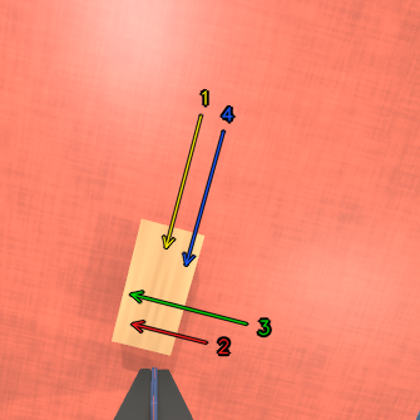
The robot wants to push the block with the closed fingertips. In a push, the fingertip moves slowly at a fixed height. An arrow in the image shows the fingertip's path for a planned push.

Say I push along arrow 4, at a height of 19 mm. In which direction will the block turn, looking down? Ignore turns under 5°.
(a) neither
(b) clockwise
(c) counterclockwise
b

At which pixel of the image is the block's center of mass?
(156, 285)

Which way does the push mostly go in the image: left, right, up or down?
down

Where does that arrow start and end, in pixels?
From (223, 131) to (186, 264)
